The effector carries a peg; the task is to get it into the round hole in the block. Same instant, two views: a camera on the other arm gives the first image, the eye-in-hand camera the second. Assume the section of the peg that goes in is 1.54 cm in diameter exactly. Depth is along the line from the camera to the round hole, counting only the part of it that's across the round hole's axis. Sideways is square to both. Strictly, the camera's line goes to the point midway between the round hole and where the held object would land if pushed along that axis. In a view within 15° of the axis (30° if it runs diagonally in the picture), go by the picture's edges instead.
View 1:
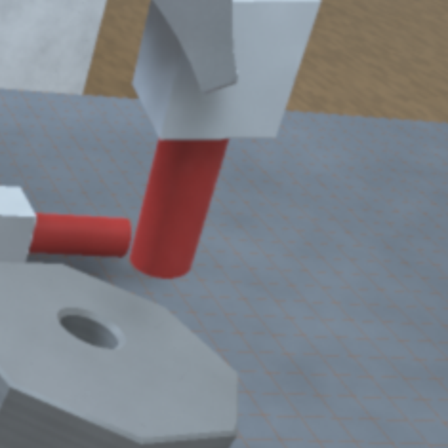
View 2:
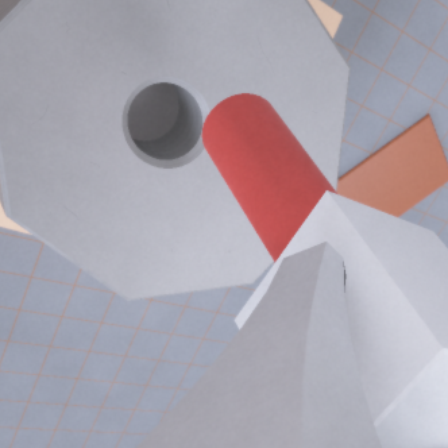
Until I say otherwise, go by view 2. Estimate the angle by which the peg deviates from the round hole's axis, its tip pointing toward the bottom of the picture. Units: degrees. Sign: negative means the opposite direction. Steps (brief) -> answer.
Tip at (240, 130)
50 mm back along its center line: (363, 311)
If it were straight, that would be at (383, 222)
The difference has a component of 92.0 px toward the bottom of the picture
At about 6.05 px/mm, that's 92.0 / 6.05 = 15.2 mm
Its back end leans asin(15.2 / 50) = 18° that way, so its tip points toward the top of the picture
So: -18
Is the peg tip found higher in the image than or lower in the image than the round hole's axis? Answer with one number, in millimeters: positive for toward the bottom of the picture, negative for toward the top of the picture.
-3.8
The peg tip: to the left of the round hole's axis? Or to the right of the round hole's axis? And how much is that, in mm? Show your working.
Tip at (240, 130), round hole at (168, 124)
Gap along the axis ≈ 24.7 mm
Pushed straight in, it lands at (195, 101)
Its miss has a component of 30.5 px right
Scale that way ≈ 4.48 px/mm
Offset = 30.5 / 4.48 = 6.8 mm
So: 6.8 mm right
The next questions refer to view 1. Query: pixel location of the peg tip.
(160, 260)
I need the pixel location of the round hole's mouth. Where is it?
(91, 327)
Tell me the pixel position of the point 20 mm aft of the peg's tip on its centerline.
(179, 192)
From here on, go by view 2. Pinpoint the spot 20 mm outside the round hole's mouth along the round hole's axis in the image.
(200, 149)
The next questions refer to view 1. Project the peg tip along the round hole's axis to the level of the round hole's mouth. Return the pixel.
(118, 340)
